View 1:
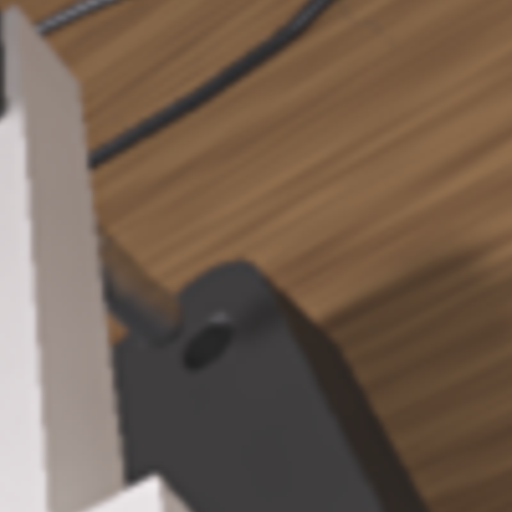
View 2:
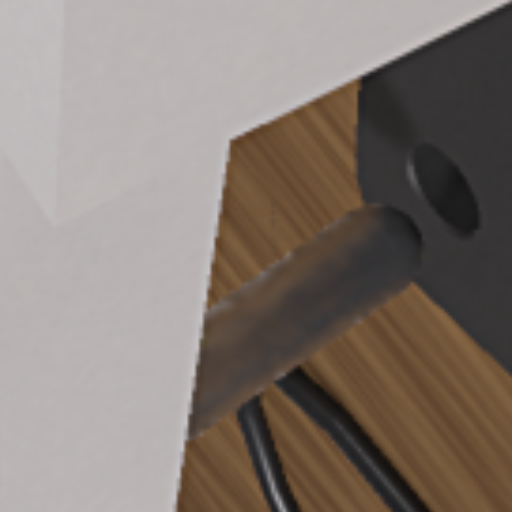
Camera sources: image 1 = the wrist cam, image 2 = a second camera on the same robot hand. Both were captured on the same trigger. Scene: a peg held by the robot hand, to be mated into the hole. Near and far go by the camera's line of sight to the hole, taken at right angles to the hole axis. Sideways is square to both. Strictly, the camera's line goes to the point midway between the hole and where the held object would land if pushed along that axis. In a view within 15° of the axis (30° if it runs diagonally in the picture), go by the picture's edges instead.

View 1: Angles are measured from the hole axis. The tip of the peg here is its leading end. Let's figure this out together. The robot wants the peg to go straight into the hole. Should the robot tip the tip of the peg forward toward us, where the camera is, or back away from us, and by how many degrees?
Back away from us, 3 degrees.
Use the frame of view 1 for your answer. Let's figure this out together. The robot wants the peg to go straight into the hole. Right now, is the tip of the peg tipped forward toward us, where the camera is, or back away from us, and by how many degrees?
Forward toward us, 3 degrees.
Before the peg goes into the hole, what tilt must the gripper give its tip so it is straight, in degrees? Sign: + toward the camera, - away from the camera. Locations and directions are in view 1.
-3°
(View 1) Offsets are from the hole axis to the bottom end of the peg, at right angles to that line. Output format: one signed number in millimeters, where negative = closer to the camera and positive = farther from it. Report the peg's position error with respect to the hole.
-0.9
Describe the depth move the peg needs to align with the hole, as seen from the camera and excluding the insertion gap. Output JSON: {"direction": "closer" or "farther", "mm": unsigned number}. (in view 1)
{"direction": "farther", "mm": 0.9}
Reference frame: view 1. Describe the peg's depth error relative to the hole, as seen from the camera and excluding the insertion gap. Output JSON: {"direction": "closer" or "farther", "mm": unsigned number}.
{"direction": "closer", "mm": 0.9}
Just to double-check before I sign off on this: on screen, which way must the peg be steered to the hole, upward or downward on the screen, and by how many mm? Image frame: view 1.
Upward, 2.0 mm
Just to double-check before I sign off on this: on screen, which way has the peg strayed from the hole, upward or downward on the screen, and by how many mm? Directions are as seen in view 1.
Downward, 2.0 mm
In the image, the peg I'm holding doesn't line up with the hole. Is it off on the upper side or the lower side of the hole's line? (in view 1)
lower
